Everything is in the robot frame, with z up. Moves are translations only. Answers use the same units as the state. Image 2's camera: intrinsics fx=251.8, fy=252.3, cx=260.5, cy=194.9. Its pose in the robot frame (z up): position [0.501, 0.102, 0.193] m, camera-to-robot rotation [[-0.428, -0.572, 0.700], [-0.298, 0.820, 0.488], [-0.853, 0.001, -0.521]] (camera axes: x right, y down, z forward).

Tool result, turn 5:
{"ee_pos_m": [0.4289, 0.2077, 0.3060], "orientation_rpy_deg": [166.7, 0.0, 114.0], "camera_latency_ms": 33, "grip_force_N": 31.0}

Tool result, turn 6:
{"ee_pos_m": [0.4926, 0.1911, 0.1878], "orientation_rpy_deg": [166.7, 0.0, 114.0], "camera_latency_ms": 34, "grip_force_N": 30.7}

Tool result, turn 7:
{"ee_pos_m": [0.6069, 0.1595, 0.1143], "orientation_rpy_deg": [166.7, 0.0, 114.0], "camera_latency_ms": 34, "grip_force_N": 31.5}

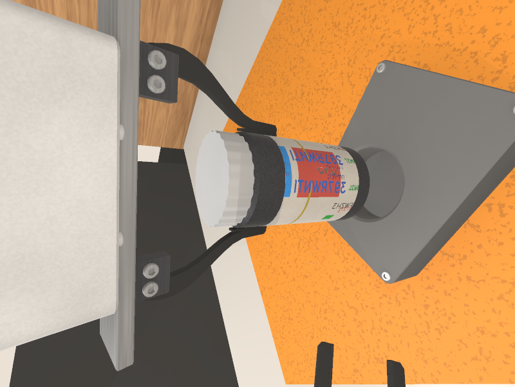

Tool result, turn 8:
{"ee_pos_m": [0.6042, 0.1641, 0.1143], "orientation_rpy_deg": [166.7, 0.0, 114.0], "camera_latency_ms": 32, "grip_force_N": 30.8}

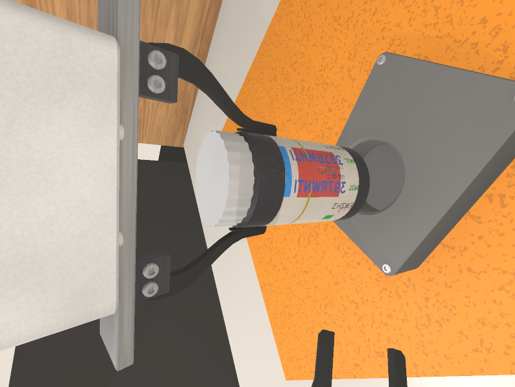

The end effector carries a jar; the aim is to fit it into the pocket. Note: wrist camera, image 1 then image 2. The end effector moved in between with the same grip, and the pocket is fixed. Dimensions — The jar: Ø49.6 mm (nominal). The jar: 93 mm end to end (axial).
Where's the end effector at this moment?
[0.6042, 0.1641, 0.1143]
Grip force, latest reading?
30.8 N
